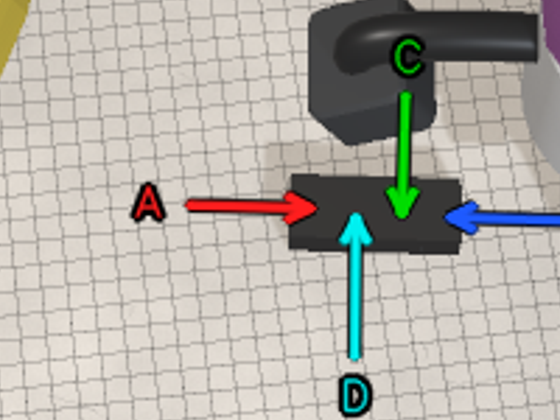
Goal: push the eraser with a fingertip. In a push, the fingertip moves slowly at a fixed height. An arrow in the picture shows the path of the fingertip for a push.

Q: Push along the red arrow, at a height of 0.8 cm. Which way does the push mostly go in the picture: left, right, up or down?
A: right

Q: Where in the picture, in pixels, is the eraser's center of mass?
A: (374, 214)

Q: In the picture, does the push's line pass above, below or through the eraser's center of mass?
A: Through it

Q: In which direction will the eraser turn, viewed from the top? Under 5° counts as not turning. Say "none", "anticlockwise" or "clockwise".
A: none
